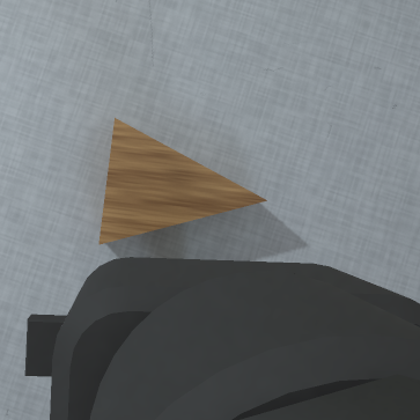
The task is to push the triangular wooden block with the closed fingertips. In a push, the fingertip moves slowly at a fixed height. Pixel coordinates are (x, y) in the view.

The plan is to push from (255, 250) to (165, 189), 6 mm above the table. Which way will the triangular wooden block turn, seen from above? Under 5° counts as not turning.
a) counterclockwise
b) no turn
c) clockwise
a
